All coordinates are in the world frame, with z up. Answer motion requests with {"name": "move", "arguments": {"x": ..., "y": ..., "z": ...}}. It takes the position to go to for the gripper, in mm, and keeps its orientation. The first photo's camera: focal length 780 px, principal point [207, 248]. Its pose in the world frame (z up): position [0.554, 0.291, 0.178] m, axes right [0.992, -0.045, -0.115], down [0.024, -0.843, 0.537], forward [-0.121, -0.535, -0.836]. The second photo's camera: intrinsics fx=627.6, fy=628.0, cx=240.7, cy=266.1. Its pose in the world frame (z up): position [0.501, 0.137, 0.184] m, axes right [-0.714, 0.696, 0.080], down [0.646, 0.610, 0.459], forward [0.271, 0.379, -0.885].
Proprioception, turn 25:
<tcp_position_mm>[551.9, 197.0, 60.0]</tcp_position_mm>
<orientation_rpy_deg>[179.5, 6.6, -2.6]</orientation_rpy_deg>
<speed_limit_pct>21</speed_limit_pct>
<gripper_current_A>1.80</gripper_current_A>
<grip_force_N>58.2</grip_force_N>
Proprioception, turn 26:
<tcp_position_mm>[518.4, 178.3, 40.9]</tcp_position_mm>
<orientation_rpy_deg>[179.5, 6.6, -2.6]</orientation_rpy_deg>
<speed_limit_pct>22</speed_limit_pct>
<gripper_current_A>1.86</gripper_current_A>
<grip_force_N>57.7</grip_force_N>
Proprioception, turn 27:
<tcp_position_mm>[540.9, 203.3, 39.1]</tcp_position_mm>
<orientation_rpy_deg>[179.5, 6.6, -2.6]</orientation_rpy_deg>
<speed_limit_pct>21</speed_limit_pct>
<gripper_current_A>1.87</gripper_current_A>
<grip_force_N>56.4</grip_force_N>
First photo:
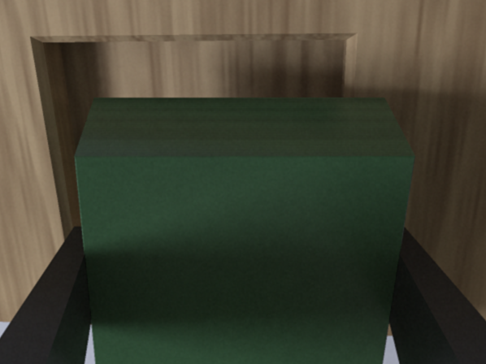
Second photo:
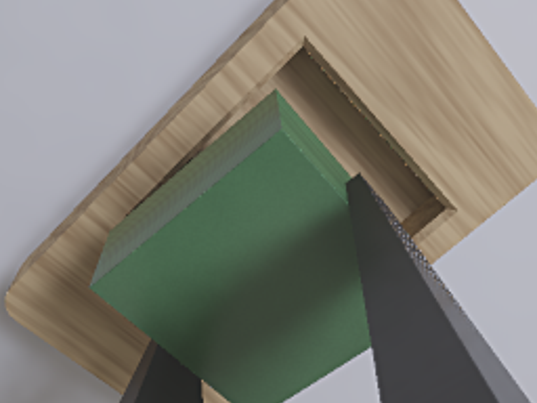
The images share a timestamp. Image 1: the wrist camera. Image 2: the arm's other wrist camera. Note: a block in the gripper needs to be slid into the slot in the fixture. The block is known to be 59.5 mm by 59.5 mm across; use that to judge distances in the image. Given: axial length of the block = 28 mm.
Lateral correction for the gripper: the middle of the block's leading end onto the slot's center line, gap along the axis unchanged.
{"name": "move", "arguments": {"x": 531.2, "y": 208.5, "z": 39.1}}

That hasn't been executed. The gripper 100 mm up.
{"name": "move", "arguments": {"x": 540.9, "y": 203.3, "z": 139.1}}

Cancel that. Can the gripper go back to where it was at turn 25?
{"name": "move", "arguments": {"x": 551.9, "y": 197.0, "z": 60.0}}
